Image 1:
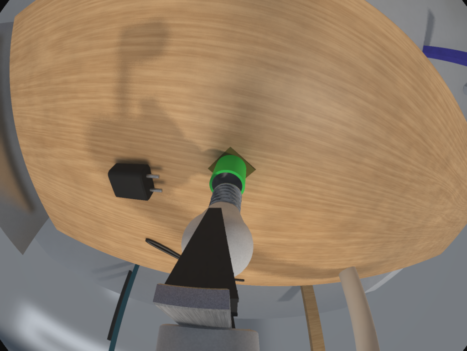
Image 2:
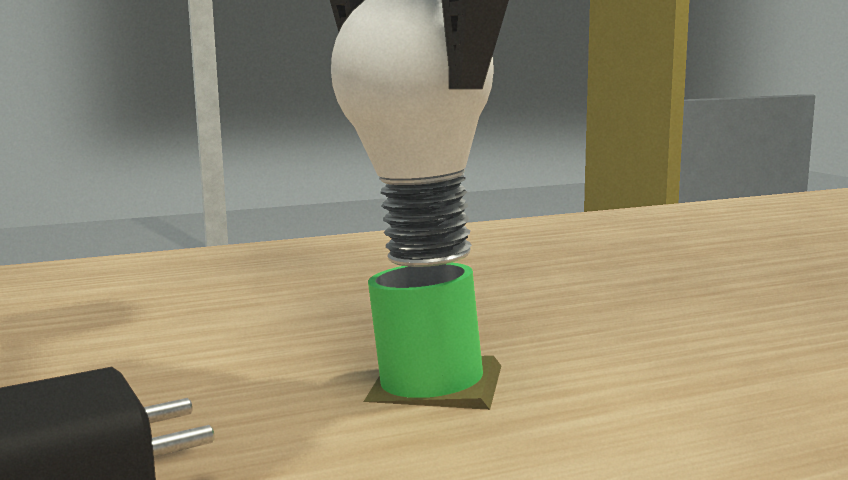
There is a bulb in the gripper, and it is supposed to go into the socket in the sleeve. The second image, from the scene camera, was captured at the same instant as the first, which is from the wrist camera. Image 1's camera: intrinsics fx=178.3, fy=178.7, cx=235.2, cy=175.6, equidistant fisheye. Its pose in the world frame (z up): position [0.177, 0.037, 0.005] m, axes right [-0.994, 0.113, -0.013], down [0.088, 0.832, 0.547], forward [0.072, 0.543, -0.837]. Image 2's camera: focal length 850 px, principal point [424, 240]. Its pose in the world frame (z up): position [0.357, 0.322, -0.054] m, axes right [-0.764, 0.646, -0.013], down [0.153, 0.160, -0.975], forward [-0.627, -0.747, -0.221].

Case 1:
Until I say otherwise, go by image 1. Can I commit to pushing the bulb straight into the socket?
No. Tilt the bulb's tail end 2 deg toward the camera, pivoting on its leading end. Move the bulb 2.0 mm left and 4.3 mm toward the camera. Then guide it straight in.
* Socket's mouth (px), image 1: [226, 185]
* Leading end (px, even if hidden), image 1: [227, 194]
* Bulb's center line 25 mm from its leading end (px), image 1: [223, 214]
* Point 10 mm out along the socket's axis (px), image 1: [225, 192]
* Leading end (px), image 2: [429, 255]
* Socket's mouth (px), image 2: [420, 275]
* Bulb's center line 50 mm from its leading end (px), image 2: [413, 87]
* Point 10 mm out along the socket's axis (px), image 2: [416, 243]
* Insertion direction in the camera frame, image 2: [0.11, 0.97, 0.20]
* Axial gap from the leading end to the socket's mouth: 6.5 mm
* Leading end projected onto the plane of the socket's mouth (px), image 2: [431, 276]
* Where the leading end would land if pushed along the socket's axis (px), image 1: [228, 190]
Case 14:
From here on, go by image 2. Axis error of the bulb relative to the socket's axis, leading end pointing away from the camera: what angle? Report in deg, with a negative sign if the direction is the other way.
+2
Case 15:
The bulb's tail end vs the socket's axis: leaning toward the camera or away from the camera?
Toward
